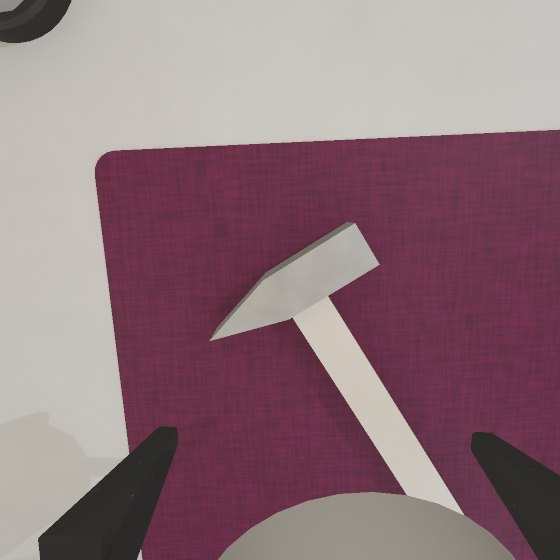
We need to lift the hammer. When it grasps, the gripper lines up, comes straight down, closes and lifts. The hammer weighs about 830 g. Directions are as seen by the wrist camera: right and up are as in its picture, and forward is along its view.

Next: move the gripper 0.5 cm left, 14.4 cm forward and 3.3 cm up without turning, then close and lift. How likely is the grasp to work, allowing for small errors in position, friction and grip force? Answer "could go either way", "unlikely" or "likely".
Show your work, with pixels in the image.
Open fingertips: (224, 309) and (364, 312)
Their height above the table: 0.7 cm
Way in: clear.
The fingers overlap it by 2.4 cm from their tips.
They meet a corner or a slope.
That's too steep for friction to hold.
Answer: unlikely
